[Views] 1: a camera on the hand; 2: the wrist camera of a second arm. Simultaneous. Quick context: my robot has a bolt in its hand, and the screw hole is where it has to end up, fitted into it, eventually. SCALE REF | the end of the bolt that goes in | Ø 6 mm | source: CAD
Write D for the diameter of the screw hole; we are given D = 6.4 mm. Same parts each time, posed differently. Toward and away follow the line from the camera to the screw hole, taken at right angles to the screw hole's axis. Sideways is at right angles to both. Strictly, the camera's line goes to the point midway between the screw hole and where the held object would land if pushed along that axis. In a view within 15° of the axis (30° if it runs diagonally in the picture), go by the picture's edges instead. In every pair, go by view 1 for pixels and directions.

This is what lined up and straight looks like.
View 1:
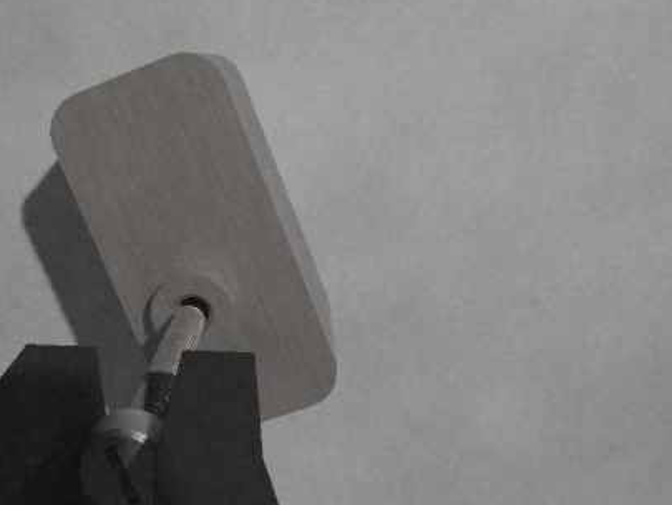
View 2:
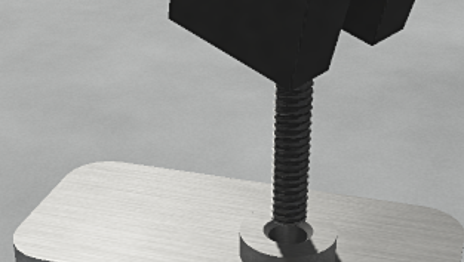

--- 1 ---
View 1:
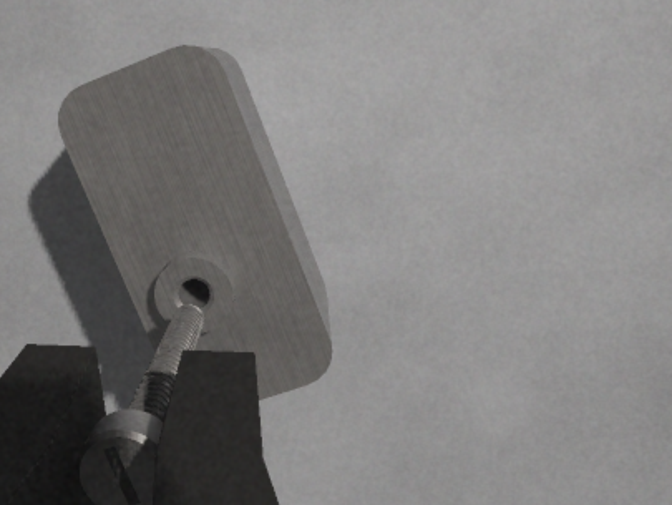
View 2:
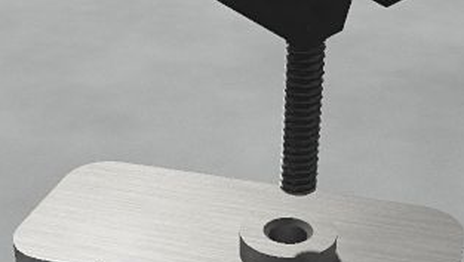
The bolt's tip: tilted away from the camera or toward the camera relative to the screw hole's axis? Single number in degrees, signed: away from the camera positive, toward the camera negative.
0

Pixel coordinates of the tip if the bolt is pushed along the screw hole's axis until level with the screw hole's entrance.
(196, 301)

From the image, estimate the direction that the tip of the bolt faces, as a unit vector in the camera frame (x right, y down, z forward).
[0.08, -0.18, 0.98]

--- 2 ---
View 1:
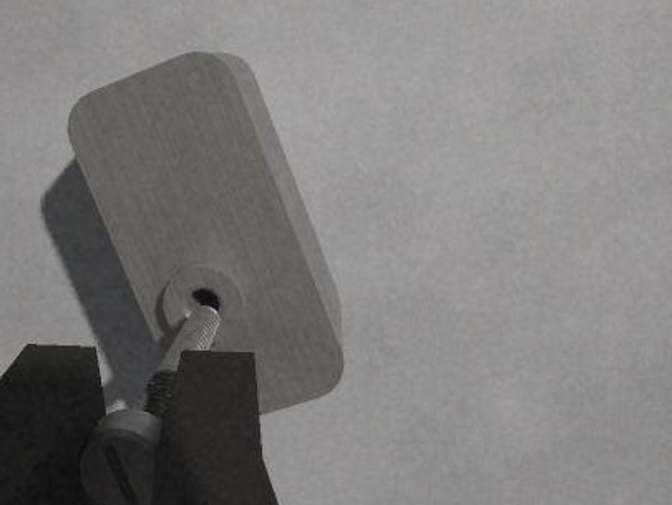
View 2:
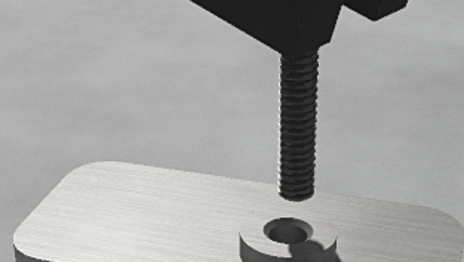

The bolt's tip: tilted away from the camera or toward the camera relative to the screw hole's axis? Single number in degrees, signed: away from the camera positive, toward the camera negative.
-1

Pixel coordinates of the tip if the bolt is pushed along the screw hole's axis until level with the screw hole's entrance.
(211, 306)

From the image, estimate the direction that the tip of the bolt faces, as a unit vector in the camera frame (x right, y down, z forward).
[0.15, -0.18, 0.97]

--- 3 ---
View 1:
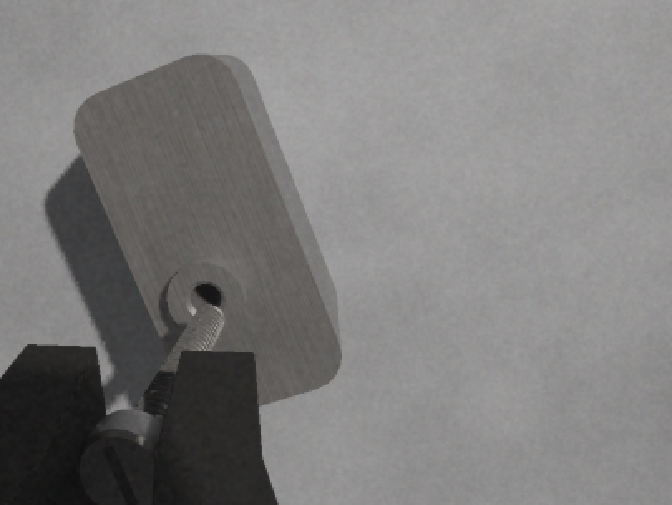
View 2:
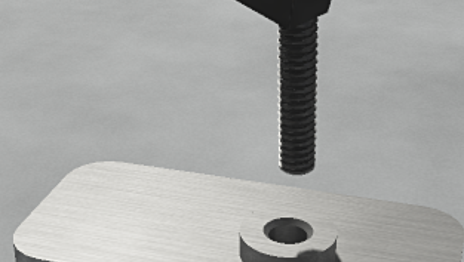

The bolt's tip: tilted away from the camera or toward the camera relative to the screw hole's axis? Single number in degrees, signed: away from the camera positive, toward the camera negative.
-2

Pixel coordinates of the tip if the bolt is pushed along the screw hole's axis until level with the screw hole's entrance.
(219, 297)

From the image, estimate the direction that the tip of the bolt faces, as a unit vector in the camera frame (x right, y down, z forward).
[0.18, -0.18, 0.97]
